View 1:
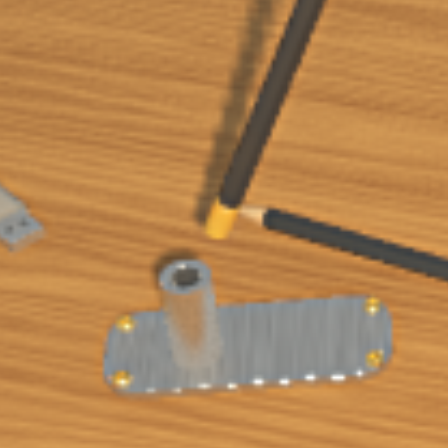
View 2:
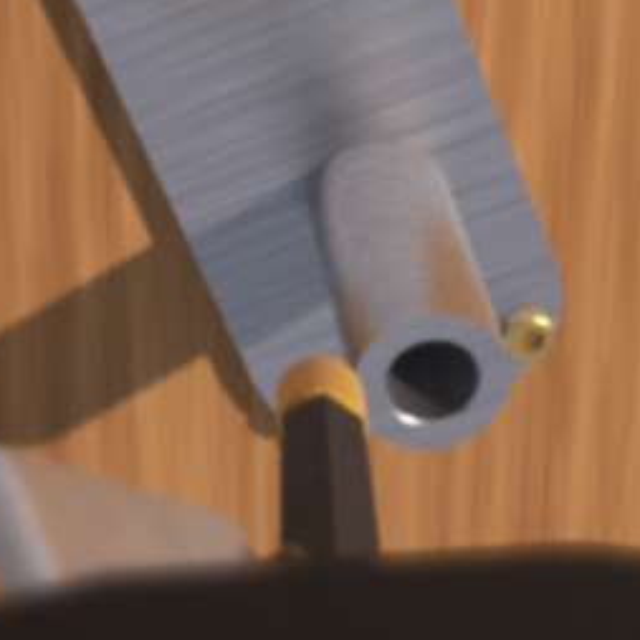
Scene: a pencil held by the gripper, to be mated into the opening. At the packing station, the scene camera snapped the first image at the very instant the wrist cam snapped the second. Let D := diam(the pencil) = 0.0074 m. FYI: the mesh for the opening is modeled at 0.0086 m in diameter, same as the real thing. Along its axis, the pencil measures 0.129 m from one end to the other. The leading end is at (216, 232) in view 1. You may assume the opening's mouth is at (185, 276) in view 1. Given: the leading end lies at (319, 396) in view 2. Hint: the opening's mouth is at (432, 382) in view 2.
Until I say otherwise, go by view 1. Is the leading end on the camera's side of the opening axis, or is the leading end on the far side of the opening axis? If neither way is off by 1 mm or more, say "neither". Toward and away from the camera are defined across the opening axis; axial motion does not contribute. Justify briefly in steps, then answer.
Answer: View 1: leading end at (216, 232), opening at (185, 276)
View 2: leading end at (319, 396), opening at (432, 382)
Let g be the gap along the axis, d the offset away from view 1's camera, and s the offset to the right in view 1
s ≈ 10.2 mm
In view 1 it looks 11.2 mm out along the axis: 0.74 g + 0.67 d - 0.01 s = 11.2
In view 2 it looks -9.5 mm across the axis (right is positive): -0.98 d - 0.22 s = -9.5
Solving: g = 8.6 mm, d = 7.4 mm
Answer: far side

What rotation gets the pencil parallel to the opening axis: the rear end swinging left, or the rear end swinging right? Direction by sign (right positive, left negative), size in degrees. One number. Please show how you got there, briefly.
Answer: Leading end at (216, 232)
50 mm back along its center line: (268, 104)
If it were straight, that would be at (196, 95)
The difference has a component of 69.4 px right
At about 3.76 px/mm, that's 69.4 / 3.76 = 18.5 mm
Its rear end leans asin(18.5 / 50) = 22° that way, so its leading end points left
Answer: -22

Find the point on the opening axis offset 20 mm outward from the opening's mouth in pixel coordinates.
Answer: (177, 224)

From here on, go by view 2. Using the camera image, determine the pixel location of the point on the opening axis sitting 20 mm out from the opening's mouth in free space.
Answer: (475, 528)

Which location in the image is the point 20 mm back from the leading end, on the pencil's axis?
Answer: (323, 464)

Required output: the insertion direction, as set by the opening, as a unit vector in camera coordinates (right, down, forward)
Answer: [-0.09, -0.38, 0.92]

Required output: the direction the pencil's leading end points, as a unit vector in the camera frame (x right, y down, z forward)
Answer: [0.04, -0.03, 1.00]

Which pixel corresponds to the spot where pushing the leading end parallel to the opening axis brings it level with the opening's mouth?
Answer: (306, 338)

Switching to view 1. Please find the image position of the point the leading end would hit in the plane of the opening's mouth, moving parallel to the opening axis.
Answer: (219, 254)

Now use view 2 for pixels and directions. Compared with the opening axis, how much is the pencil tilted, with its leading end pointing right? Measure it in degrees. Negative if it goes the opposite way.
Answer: 1

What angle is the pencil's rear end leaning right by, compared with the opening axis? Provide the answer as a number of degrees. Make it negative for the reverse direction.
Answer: -1
